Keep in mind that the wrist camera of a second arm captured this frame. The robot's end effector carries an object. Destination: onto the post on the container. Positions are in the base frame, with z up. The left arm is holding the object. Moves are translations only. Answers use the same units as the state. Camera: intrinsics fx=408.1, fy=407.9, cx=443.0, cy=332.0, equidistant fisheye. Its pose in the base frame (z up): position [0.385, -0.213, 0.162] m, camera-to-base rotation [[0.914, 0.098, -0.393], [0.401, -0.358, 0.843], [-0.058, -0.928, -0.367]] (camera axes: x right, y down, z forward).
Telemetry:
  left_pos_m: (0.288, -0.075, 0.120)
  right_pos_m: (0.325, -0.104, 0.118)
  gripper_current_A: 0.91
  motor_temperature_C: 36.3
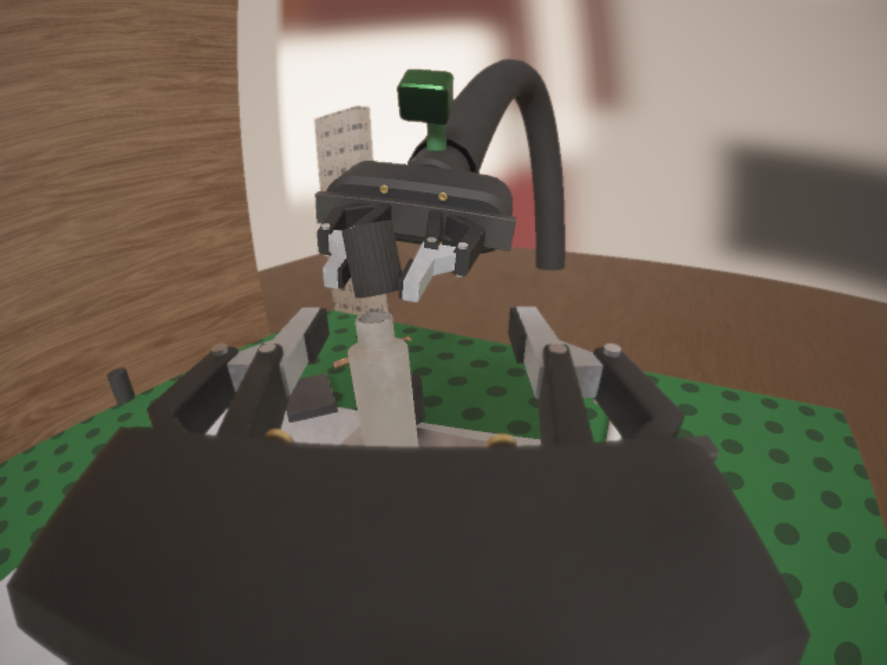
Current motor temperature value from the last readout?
36.3 C
